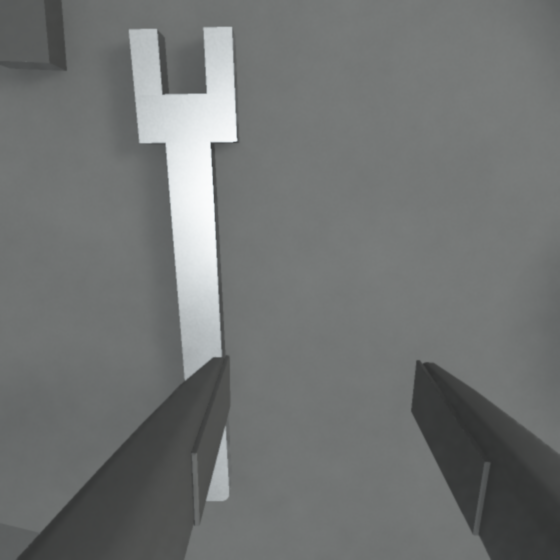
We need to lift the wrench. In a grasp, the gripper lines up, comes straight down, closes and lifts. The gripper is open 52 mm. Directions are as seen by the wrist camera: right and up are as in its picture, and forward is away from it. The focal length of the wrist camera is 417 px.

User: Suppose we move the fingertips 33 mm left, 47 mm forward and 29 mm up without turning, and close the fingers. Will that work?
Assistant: Yes

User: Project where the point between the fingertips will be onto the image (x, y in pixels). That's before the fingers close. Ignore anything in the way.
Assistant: (226, 280)

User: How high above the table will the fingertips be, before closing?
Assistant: 3 mm
